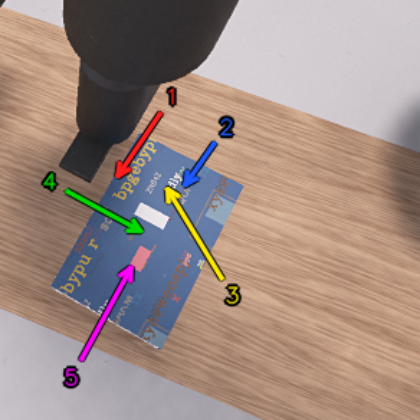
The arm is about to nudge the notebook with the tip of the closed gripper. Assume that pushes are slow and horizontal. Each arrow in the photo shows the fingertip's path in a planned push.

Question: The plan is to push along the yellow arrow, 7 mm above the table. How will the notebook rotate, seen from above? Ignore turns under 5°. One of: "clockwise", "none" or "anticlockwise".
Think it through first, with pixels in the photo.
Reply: The push goes from [221, 278] to [167, 189].
In the photo, it goes mostly up.
The center of mass is at [148, 236].
The push's line passes right of the center of mass.
Pushing up, right of the center of mass, turns it counterclockwise.
Answer: anticlockwise
